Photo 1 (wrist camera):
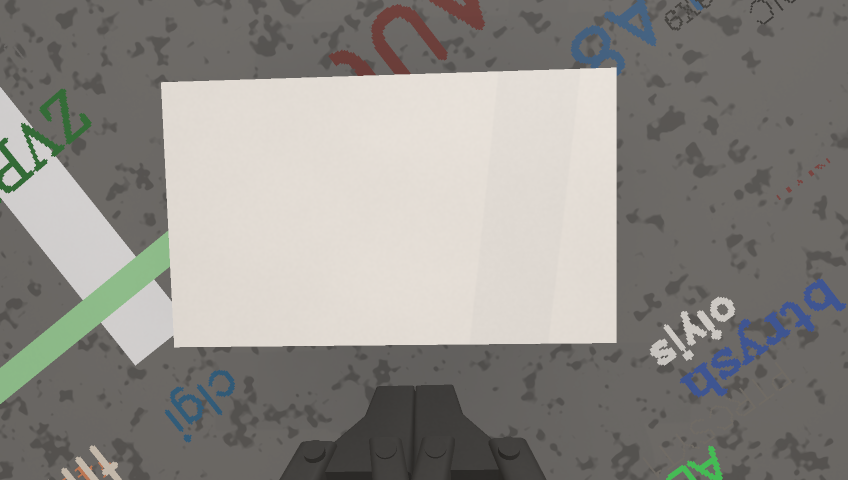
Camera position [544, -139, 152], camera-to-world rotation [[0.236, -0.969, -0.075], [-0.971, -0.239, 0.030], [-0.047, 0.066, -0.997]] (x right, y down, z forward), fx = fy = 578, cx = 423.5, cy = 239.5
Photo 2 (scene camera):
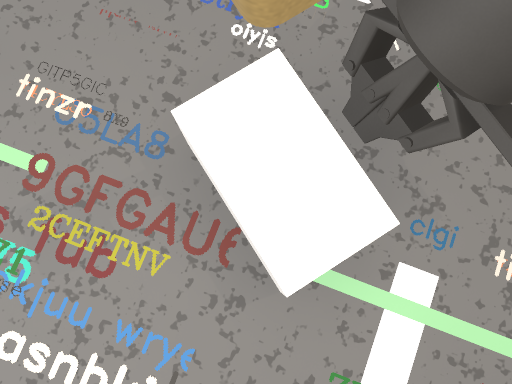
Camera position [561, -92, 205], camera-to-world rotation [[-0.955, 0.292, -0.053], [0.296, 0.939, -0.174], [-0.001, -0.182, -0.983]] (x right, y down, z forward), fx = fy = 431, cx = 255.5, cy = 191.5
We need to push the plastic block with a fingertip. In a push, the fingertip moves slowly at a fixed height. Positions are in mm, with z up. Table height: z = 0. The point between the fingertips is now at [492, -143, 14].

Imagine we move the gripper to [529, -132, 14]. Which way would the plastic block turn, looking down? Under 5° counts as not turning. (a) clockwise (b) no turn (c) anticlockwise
b
